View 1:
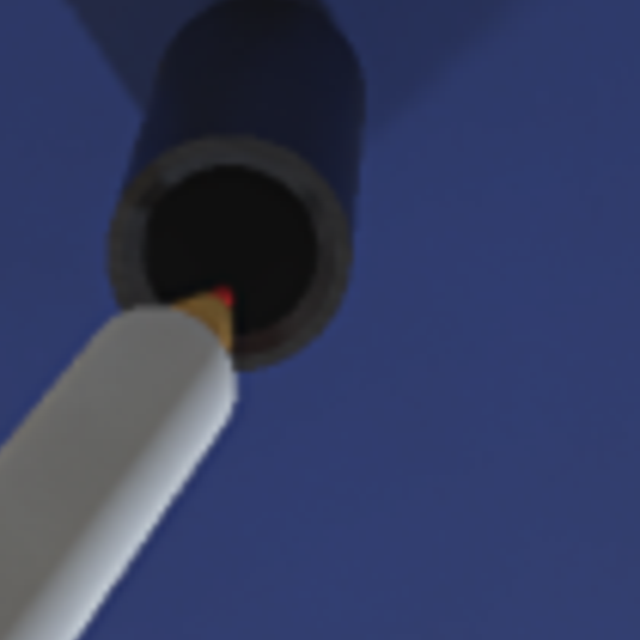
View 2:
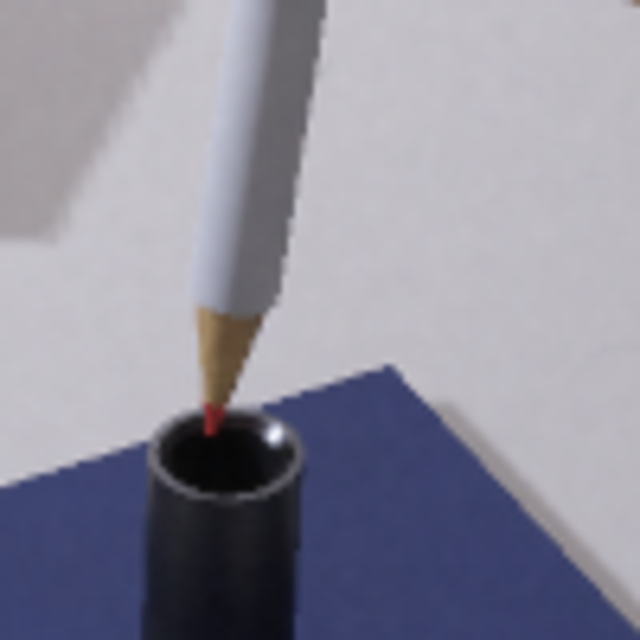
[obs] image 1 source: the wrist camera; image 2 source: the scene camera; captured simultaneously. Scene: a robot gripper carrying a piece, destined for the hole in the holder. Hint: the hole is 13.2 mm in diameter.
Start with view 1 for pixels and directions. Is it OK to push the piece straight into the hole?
Not yet. Tilt the piece's rear end 10.0° right and 2.8° to the near side, pivoting on its leading end. Move the piece 2.7 mm to the near side. Then push it straight in.
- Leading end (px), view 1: (223, 296)
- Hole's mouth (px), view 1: (228, 256)
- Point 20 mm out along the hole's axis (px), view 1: (211, 341)
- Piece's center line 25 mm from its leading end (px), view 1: (135, 411)
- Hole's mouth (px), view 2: (225, 452)
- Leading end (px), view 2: (210, 434)
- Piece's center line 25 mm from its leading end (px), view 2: (240, 246)
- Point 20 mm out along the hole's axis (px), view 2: (231, 315)
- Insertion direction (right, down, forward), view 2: [-0.10, 0.85, 0.52]
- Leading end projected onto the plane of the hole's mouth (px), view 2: (210, 442)
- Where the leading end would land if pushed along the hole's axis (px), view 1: (224, 291)

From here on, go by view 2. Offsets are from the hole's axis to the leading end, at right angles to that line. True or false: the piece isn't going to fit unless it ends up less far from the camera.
True

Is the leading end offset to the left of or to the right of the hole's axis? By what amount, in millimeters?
Left, 1.9 mm
